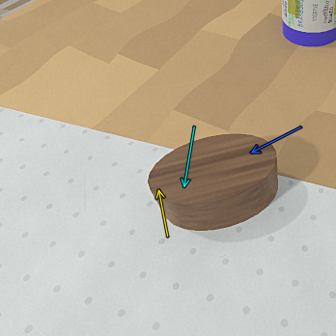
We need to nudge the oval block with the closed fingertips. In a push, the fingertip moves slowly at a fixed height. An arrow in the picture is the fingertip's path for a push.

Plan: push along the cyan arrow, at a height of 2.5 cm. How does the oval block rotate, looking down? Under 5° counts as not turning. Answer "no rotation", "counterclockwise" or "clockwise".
counterclockwise
